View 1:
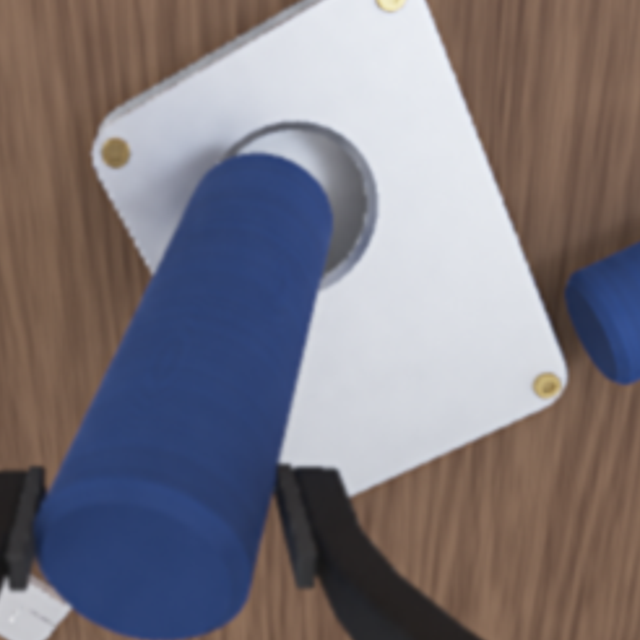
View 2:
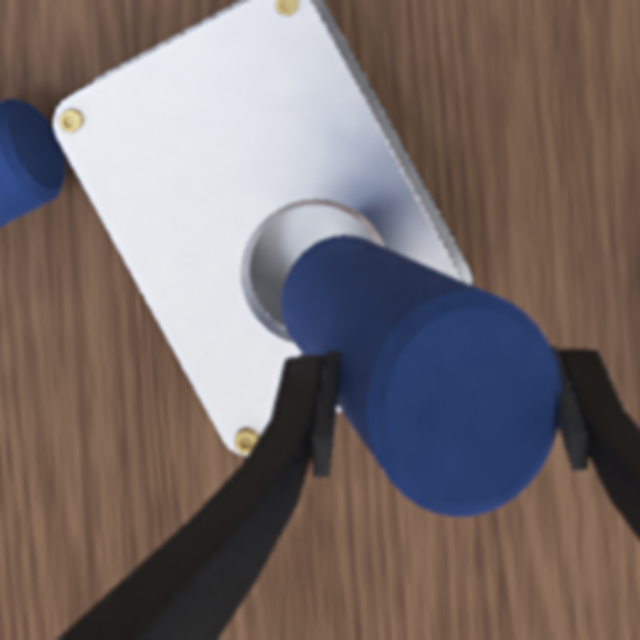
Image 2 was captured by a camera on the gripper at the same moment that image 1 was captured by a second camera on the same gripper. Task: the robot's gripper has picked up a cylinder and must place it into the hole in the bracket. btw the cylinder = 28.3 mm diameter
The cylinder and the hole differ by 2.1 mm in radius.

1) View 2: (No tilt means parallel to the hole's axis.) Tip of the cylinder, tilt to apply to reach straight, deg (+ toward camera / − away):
17°
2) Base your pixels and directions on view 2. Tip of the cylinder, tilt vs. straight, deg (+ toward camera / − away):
-17°
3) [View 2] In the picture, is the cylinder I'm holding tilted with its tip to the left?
Yes
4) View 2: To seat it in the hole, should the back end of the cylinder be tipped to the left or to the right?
left
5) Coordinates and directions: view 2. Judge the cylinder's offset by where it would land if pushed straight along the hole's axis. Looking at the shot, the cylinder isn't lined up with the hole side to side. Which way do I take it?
Left
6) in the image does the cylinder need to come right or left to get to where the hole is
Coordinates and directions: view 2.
left
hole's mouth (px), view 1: (289, 213)
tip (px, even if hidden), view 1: (261, 217)
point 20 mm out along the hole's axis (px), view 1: (303, 235)
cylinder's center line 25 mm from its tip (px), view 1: (238, 281)
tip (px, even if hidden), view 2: (340, 297)
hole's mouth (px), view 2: (314, 272)
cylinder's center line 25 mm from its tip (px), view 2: (362, 315)
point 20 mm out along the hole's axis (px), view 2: (306, 309)
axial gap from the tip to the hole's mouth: 11 mm
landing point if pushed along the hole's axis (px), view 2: (343, 278)
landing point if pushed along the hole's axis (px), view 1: (255, 206)
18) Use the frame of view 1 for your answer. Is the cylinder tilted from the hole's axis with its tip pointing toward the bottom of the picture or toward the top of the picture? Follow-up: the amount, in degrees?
15° up
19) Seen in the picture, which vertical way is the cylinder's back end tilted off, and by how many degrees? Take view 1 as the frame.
Down, 15°
